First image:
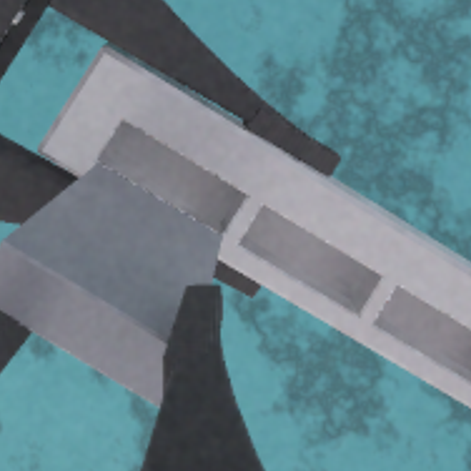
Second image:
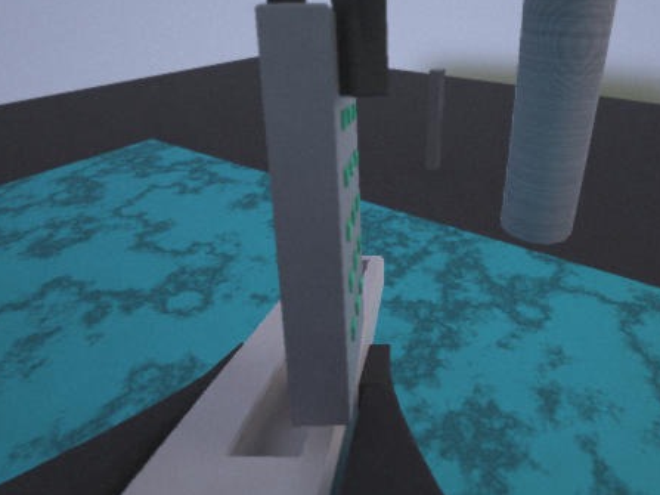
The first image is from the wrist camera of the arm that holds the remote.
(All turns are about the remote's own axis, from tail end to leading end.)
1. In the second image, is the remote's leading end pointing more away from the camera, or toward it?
Away

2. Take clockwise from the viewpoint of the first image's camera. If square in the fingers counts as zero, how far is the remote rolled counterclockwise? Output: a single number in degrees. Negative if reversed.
-32

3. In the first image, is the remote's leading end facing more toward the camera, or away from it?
Away
